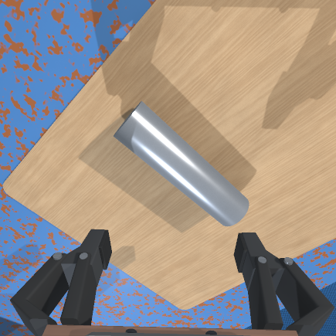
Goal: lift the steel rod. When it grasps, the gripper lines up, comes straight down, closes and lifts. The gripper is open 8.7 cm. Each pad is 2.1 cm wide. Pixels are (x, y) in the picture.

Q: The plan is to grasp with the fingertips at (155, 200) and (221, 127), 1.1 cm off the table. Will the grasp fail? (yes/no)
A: no
